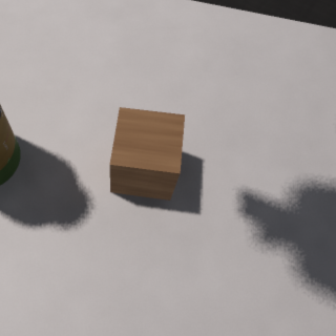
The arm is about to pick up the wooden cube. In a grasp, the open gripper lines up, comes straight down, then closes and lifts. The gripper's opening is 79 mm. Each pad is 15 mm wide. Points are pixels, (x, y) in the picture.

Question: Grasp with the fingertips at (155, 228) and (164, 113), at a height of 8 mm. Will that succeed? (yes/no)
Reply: yes
